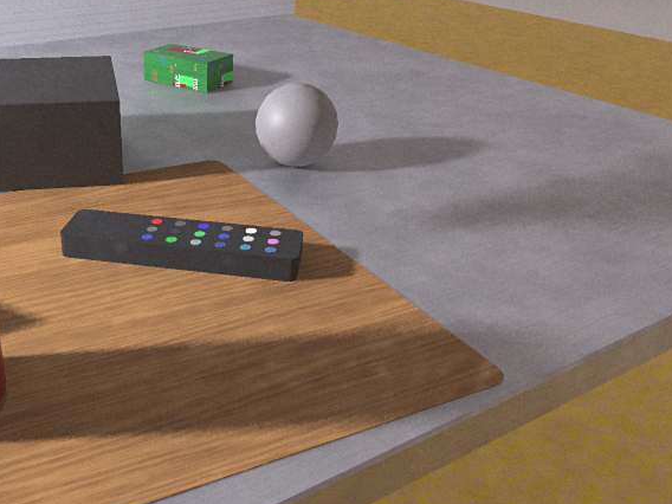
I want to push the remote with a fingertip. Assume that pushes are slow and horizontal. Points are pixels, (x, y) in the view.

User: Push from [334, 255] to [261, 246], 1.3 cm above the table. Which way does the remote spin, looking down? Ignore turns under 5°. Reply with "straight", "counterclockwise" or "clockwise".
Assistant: straight
